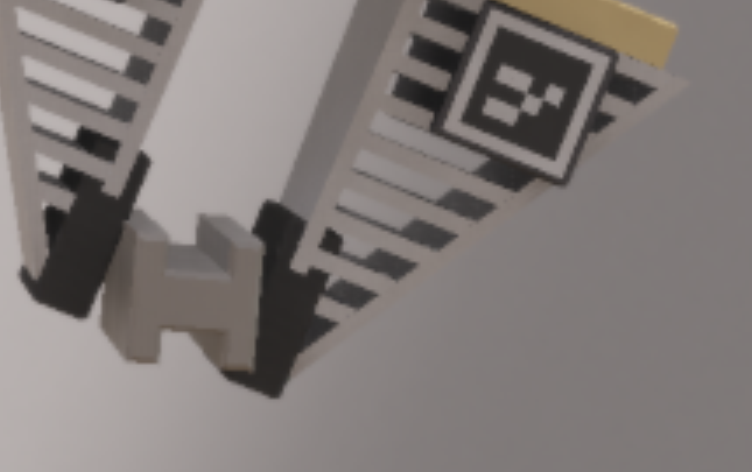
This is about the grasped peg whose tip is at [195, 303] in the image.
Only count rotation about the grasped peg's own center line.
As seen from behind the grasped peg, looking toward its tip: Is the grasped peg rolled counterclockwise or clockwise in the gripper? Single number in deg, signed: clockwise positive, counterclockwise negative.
18

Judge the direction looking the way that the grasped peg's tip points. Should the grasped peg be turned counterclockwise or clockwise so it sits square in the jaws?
Counterclockwise
